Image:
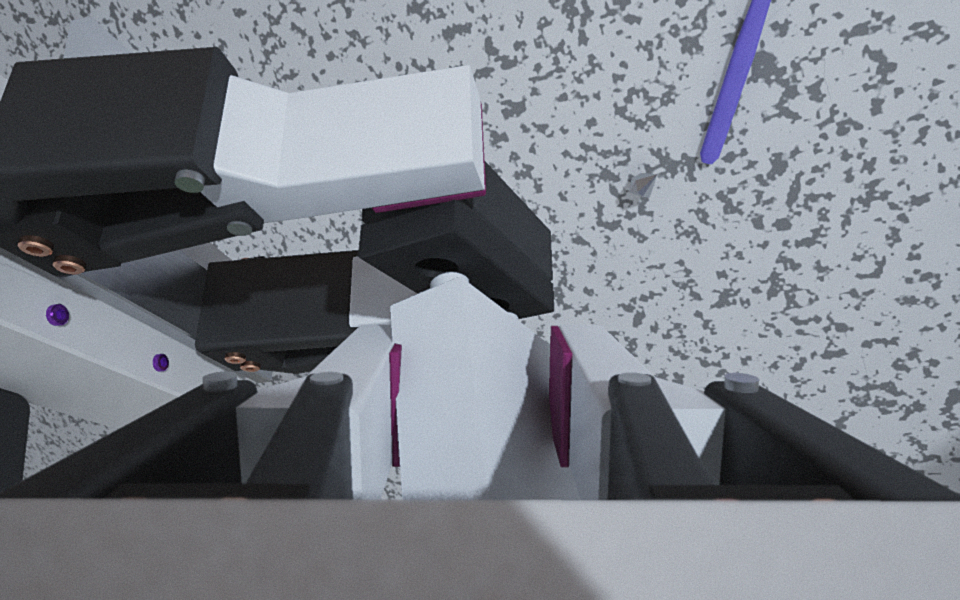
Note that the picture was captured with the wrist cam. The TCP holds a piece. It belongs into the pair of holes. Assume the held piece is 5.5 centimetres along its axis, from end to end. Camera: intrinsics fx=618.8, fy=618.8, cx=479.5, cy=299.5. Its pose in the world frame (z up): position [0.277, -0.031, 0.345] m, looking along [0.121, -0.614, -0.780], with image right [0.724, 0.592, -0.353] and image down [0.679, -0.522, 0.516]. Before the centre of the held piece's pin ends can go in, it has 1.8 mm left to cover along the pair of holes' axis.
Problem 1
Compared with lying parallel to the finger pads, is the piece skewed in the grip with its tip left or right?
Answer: left
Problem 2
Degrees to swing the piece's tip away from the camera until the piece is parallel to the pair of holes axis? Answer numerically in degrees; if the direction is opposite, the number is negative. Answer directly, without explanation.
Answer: -6
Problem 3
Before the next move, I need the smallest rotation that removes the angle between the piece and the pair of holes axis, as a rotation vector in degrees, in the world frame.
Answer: [7, -2, -6]
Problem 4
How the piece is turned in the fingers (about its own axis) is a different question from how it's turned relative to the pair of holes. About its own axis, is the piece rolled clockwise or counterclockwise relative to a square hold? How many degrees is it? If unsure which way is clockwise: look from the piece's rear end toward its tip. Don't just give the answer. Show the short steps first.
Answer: Across its tip, its midline runs from (462, 306) to (491, 295)
Square in the fingers, that would run from (459, 302) to (494, 299)
So it's rolled about 30° counterclockwise
So: counterclockwise, 30 degrees
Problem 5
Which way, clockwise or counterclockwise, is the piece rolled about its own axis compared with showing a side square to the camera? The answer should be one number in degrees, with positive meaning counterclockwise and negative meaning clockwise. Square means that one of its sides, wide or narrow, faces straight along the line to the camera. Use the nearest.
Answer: +27
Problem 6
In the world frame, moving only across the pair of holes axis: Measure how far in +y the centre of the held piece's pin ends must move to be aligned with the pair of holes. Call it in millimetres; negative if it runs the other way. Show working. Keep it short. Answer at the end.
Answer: Move right ≈ -2.6 mm, along [0.73, 0.58, -0.36]
Move away from the camera ≈ -3.0 mm, along [0.37, -0.78, -0.50]
y: -2.6 × 0.58 + -3.0 × -0.78 = 0.8 mm
So: +0.8
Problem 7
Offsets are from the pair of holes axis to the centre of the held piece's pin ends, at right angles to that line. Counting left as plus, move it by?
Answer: 2.6 mm
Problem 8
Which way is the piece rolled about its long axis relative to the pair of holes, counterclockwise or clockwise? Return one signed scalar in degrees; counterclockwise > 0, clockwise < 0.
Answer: 0
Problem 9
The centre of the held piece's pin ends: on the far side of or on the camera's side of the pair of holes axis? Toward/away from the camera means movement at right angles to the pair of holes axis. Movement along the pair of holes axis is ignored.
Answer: far side
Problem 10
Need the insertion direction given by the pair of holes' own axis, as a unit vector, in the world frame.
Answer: [-0.57, 0.24, -0.79]
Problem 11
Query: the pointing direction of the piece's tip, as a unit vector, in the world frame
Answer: [-0.62, 0.08, -0.78]
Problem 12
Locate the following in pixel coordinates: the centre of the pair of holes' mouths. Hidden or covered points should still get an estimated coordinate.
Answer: (465, 288)
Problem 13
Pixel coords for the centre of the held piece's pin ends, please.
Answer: (476, 301)
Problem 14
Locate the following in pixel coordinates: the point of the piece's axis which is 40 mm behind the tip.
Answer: (501, 478)
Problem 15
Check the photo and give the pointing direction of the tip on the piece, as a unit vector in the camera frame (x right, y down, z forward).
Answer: [-0.12, -0.86, 0.49]
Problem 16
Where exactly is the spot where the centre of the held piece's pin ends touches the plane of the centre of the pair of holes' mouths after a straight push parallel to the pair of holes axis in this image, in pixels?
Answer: (476, 293)
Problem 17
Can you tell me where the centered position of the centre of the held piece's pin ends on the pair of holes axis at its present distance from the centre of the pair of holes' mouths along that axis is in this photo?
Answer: (465, 295)
